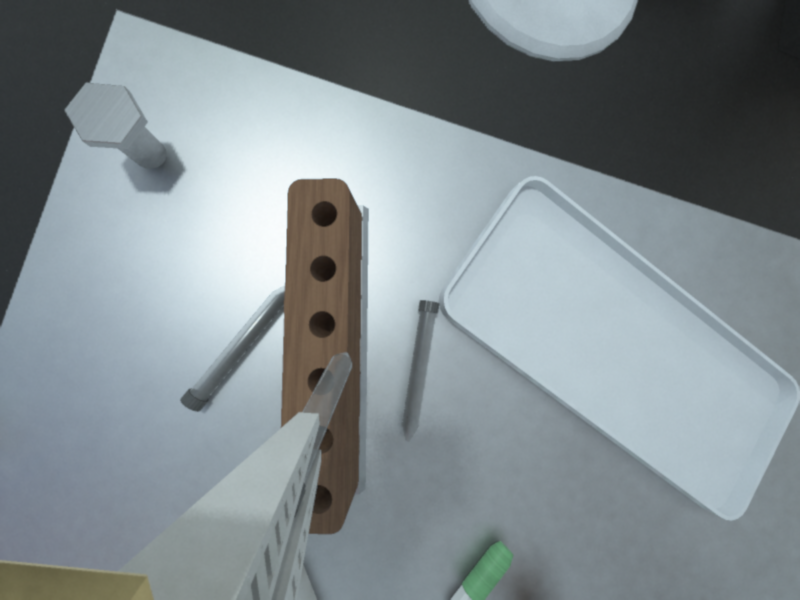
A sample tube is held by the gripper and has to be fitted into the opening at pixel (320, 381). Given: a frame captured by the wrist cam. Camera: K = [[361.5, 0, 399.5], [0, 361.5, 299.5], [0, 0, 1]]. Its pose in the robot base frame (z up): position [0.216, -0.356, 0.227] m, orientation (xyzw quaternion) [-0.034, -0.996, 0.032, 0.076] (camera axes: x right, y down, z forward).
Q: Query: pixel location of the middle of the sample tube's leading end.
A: [345, 354]

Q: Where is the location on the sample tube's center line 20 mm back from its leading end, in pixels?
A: [335, 376]

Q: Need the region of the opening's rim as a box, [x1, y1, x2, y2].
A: [307, 367, 334, 395]

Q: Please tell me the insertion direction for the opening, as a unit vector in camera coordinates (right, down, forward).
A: [0.05, 0.07, 1.00]

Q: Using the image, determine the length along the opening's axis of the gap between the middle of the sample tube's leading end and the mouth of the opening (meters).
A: 0.0018

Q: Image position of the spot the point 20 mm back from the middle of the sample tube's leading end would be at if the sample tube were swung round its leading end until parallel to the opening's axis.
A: [336, 358]

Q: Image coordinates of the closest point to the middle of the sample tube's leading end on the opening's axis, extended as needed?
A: [319, 382]

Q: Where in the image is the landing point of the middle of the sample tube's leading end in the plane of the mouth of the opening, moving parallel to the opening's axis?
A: [346, 354]

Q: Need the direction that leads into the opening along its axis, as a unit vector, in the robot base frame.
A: [-0.20, 0.02, -0.98]

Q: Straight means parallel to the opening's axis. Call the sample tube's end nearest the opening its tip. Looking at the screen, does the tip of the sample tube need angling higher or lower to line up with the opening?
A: Lower

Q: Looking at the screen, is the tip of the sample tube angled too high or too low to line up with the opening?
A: Too high

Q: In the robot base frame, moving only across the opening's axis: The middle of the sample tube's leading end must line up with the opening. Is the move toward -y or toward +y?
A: +y

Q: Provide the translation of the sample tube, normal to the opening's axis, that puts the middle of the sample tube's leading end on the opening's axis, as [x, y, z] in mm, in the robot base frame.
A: [12.9, 12.1, -2.4]

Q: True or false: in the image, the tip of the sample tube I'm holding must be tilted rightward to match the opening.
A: False

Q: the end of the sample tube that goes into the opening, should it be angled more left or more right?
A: left

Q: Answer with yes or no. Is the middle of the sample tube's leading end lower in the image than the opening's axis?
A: No

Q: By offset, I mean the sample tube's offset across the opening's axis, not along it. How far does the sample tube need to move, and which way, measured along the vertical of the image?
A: 13.0 mm toward the bottom
